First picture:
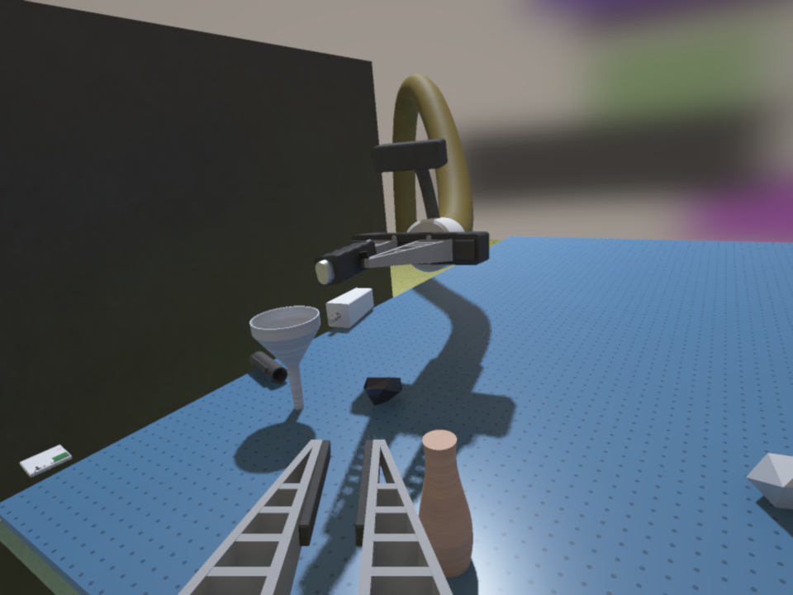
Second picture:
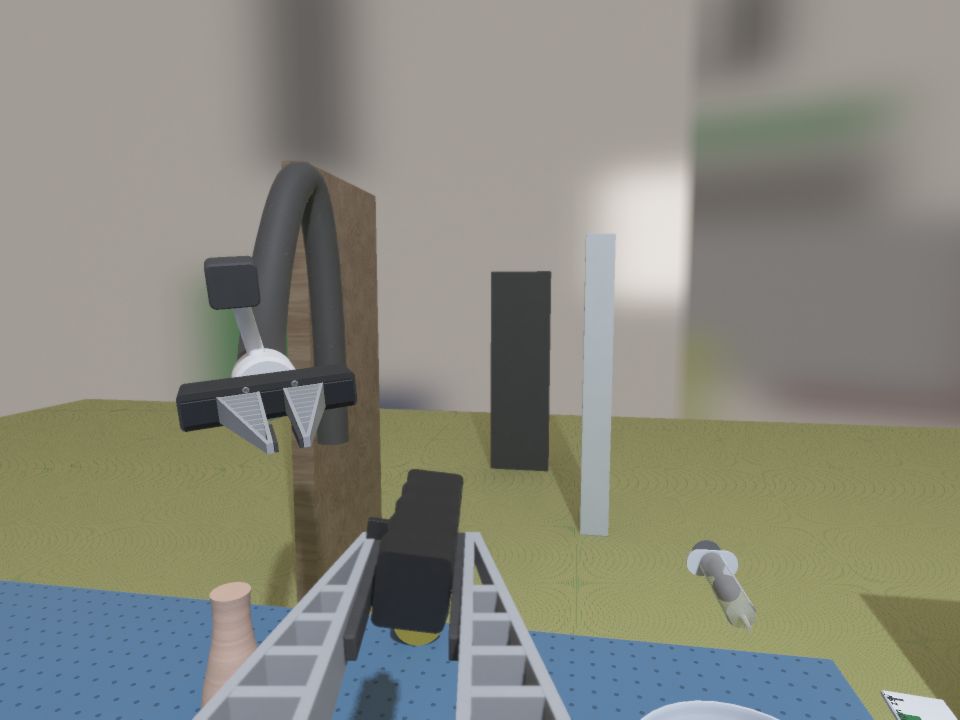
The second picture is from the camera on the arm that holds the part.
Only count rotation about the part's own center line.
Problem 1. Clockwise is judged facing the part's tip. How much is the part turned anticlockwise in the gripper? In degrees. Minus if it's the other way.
7
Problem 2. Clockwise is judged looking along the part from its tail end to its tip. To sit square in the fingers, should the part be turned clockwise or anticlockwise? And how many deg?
7° anticlockwise
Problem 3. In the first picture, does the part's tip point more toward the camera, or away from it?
toward
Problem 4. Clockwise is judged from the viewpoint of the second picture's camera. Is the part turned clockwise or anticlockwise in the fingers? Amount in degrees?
7° clockwise
